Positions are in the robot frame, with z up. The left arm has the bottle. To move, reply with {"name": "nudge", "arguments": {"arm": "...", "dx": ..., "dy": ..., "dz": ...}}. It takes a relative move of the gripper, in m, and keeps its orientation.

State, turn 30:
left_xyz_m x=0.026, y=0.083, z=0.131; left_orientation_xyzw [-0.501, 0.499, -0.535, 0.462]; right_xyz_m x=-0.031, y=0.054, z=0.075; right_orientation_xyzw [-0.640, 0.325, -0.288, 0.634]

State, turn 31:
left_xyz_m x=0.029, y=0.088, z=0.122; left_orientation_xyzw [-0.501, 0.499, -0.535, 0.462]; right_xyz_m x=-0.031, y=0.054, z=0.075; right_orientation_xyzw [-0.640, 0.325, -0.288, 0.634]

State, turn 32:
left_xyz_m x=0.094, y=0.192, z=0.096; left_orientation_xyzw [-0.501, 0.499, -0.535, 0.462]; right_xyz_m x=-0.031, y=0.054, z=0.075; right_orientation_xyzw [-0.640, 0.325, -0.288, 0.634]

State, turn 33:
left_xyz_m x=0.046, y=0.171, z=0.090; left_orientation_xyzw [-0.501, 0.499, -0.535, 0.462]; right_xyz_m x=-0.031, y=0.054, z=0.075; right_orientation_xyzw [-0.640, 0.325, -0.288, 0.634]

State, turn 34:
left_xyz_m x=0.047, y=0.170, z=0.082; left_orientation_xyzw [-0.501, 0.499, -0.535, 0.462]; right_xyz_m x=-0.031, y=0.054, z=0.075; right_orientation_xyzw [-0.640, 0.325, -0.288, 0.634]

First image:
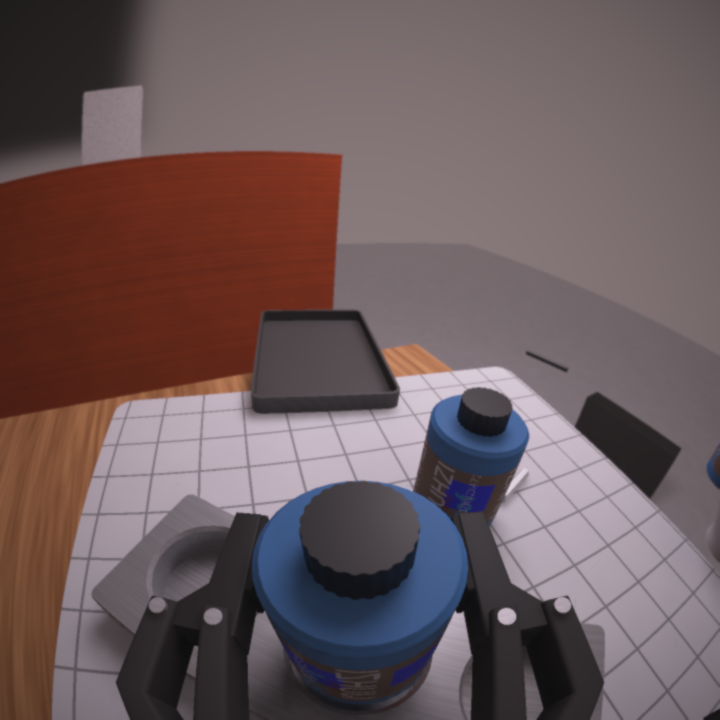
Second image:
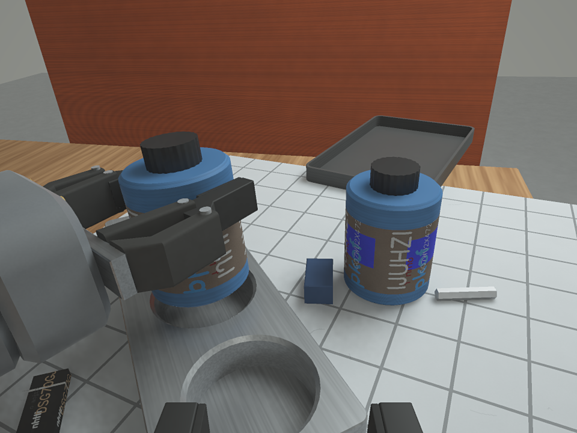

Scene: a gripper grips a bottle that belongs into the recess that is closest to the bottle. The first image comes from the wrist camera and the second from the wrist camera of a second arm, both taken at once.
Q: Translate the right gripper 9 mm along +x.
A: {"name": "nudge", "arguments": {"arm": "right", "dx": 0.009, "dy": 0.000, "dz": 0.000}}
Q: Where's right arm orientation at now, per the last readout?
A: [-0.640, 0.325, -0.288, 0.634]
